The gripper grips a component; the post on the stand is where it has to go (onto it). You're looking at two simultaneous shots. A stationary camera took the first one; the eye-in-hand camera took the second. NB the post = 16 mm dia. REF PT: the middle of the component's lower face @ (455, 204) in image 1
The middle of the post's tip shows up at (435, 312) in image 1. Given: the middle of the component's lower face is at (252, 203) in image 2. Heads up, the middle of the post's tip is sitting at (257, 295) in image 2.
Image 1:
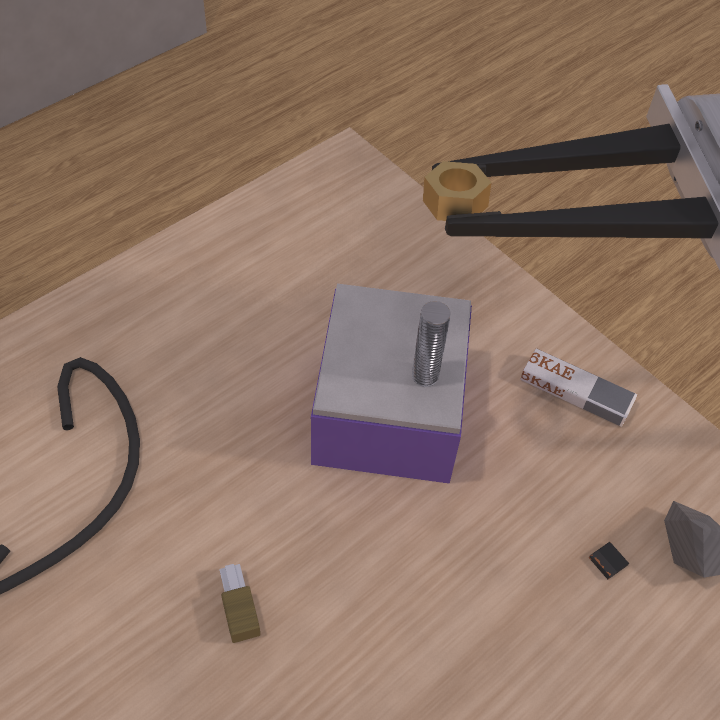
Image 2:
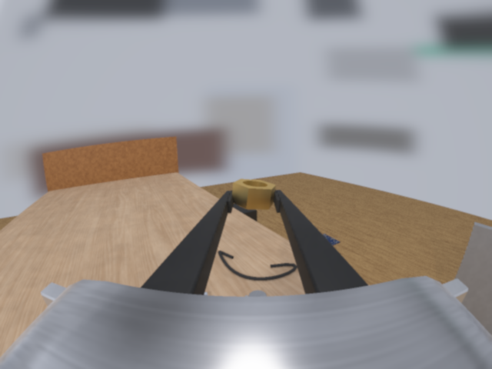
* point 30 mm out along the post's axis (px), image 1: (442, 274)
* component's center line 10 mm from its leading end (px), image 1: (457, 186)
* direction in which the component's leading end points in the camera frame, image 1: [-0.01, 0.68, 0.73]
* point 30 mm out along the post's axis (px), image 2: (257, 267)
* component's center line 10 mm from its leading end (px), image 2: (254, 188)
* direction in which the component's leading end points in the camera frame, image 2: [-0.11, 0.97, 0.23]
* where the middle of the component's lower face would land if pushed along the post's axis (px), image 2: (253, 295)
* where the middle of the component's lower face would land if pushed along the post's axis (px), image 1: (436, 317)

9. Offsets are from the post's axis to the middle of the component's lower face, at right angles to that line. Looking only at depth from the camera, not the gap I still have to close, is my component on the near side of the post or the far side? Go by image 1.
It's on the near side.

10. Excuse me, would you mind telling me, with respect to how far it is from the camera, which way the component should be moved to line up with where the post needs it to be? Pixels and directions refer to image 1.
Farther from the camera

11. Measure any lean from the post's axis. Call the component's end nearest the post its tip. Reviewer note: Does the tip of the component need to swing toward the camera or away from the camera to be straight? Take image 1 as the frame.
The tip needs to swing 7° away from the camera.

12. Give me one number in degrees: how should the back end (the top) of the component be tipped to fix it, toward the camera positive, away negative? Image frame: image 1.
+7°

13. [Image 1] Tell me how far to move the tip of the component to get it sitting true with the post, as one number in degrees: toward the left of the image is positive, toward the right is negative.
3°

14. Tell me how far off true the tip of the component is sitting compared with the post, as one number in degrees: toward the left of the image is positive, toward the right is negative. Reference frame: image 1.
-3°
